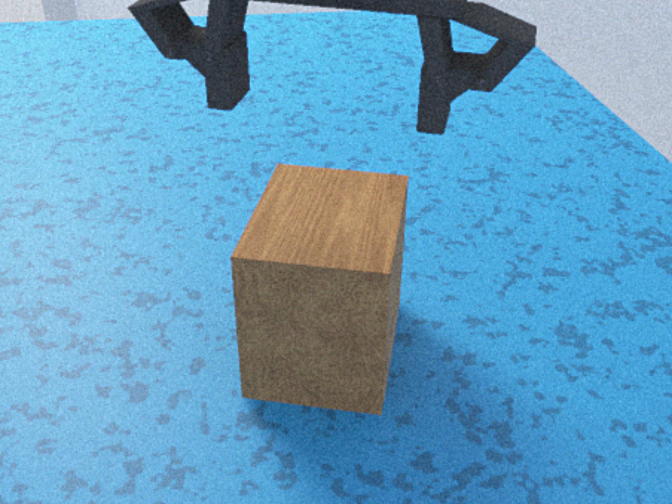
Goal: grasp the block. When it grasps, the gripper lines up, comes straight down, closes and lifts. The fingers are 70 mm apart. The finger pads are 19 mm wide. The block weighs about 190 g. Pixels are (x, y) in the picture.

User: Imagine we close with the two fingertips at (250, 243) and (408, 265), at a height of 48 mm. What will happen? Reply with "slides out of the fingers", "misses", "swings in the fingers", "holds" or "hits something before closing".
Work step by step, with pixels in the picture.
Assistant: Way in: clear.
The fingers overlap it by 24 mm from their tips.
Width at the pads: 60 mm
Once gripped, the pads press on it head-on.
Weight: about 190 g
Center of mass: (327, 283), 5 mm horizontally from the middle of where it's gripped
The pads can hold that.
Answer: holds
